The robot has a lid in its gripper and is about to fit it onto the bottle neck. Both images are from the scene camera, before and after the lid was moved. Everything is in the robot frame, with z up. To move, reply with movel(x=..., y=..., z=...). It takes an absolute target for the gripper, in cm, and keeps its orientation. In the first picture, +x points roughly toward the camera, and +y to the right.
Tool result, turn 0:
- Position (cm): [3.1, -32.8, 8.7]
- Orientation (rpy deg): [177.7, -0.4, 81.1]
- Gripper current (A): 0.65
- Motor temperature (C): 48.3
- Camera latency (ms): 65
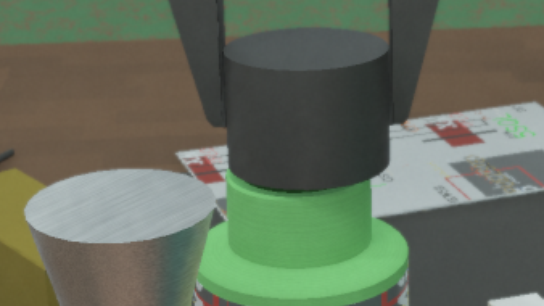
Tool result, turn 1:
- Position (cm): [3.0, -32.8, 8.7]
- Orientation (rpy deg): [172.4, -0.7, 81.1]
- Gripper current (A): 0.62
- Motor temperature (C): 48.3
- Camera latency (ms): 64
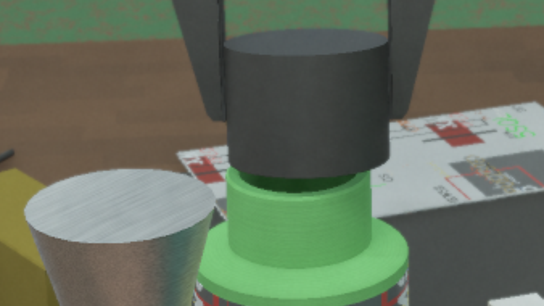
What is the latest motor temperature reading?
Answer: 48.3 C
